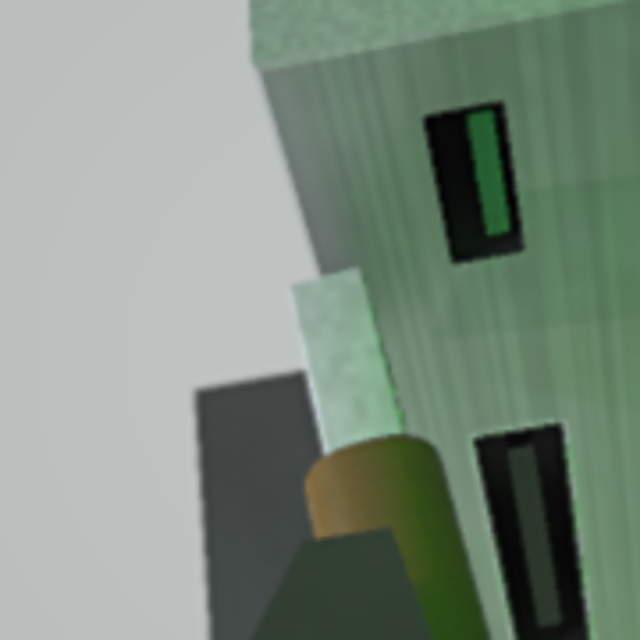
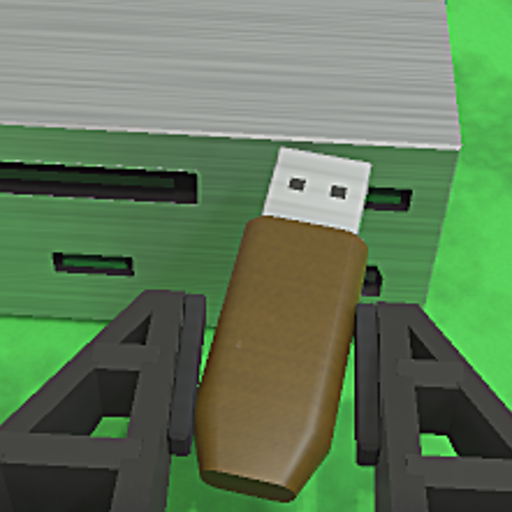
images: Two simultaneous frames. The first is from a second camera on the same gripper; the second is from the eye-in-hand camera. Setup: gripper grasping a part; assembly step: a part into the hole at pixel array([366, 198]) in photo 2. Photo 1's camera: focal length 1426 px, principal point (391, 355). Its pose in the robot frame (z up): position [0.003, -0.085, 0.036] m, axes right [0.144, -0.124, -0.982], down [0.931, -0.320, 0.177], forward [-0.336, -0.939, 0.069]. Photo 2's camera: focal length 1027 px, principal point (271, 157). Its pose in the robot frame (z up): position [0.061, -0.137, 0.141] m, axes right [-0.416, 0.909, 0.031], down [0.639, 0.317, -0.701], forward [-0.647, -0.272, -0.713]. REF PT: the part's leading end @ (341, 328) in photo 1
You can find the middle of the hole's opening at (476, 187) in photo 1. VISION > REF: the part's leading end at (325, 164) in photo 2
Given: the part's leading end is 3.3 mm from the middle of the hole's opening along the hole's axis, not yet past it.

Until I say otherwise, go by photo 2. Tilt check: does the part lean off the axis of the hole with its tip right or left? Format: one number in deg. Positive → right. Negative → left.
10
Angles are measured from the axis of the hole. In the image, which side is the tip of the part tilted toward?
Right
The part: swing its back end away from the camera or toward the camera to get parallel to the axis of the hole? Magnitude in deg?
Toward, 5°
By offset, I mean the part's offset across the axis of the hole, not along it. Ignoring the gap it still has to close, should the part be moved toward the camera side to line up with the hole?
No
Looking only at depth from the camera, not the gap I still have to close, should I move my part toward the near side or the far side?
Toward the far side.
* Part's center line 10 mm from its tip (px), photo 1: (376, 468)
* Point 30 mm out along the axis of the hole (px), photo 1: (560, 629)
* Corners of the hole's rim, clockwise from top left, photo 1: (420, 115), (504, 98), (526, 252), (450, 266)
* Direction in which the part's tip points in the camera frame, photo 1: [-0.22, -0.82, 0.53]
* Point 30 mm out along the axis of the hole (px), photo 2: (370, 384)
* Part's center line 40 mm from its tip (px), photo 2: (255, 451)
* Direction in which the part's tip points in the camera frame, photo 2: [0.22, -0.76, 0.61]
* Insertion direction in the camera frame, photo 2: [0.05, -0.71, 0.70]
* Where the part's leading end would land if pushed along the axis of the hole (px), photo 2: (325, 146)
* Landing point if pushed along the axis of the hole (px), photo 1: (338, 290)
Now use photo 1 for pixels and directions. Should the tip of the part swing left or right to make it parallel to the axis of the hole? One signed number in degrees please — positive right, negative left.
7
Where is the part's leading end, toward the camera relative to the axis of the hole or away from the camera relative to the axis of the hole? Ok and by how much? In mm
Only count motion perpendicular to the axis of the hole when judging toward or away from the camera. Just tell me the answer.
Away, 7.0 mm
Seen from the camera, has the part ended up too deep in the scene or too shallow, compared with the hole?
Too deep
